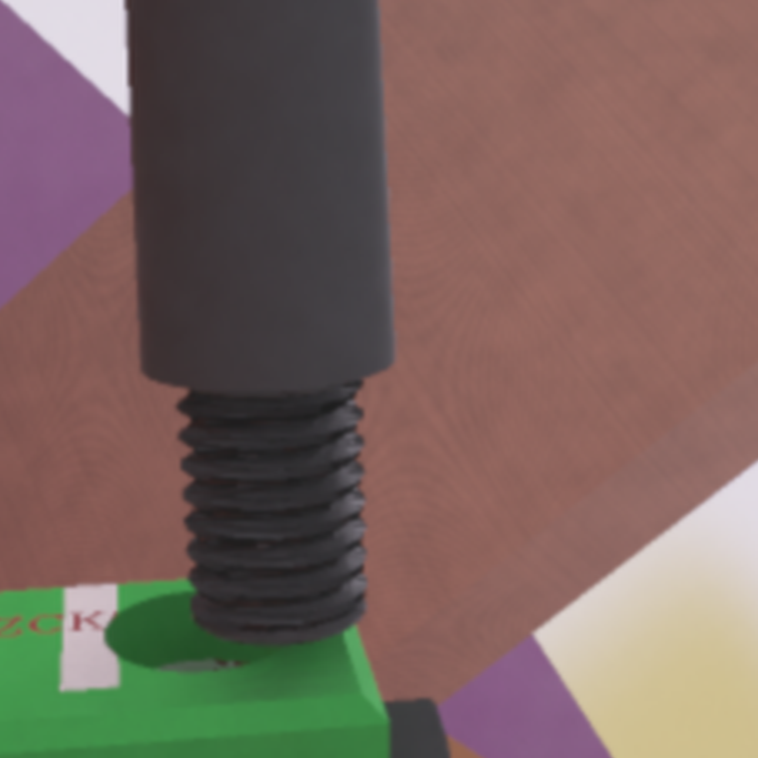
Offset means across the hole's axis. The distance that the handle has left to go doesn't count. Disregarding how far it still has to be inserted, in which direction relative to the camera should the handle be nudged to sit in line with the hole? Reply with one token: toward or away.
away
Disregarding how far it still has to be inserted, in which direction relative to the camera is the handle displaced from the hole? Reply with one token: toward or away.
toward
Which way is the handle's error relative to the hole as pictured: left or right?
Right
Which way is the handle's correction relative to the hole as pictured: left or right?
Left
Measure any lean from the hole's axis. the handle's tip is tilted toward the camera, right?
yes
